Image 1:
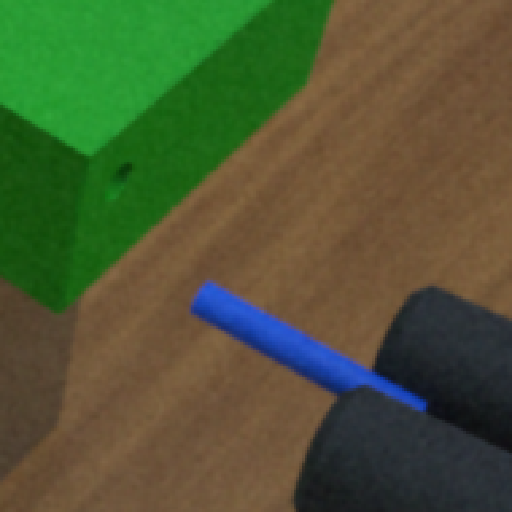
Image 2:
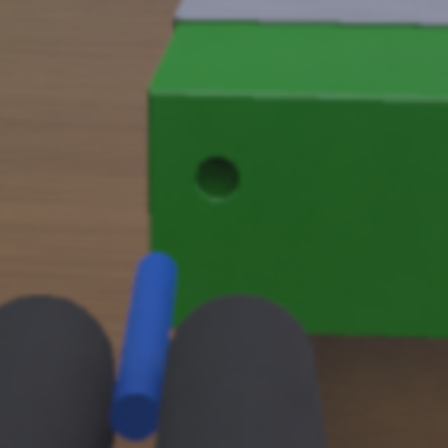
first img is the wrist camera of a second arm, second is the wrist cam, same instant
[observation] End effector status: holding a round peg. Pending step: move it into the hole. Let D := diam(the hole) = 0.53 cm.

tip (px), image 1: x=199, y=297
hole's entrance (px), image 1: x=118, y=181
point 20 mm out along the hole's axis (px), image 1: x=253, y=263
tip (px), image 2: x=156, y=272
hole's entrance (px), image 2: x=217, y=178
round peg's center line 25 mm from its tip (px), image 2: x=138, y=397
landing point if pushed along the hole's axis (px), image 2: x=174, y=212
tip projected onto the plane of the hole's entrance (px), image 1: x=89, y=227
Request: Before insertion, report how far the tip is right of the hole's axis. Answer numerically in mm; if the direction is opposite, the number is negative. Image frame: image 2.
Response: -4.0
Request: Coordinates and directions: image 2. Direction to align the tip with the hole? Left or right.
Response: right
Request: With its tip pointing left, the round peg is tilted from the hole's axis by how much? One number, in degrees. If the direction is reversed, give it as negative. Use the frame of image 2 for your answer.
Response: 4
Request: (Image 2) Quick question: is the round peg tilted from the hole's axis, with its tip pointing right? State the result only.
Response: no
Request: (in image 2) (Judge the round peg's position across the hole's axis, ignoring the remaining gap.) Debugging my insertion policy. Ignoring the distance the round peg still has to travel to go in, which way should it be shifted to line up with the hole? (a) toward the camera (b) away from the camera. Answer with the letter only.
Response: a
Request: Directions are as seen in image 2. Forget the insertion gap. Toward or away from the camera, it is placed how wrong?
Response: Too far away from the camera
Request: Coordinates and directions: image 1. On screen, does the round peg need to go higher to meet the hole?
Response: Yes
